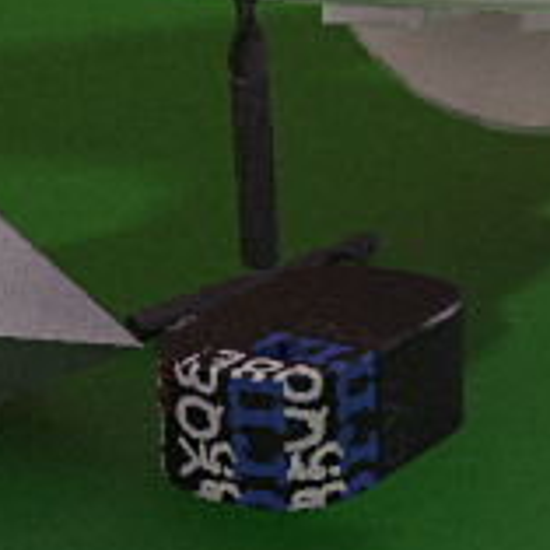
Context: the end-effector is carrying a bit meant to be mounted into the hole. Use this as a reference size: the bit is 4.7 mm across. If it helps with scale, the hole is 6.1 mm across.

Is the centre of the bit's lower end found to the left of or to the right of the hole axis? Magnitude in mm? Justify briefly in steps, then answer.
Leading end at (260, 262), hole at (280, 351)
Gap along the axis ≈ 11.3 mm
Pushed straight in, it lands at (264, 349)
Its miss has a component of 16.1 px to the left
Scale that way ≈ 8.07 px/mm
Offset = 16.1 / 8.07 = 2.0 mm
=> left, 2.0 mm
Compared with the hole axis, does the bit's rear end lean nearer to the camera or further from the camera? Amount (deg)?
nearer, 8°
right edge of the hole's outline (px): (305, 350)
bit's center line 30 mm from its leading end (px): (246, 30)
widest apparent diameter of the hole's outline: 50 px
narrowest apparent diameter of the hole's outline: 17 px
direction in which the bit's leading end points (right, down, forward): [0.03, 0.91, 0.40]
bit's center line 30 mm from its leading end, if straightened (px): (251, 21)
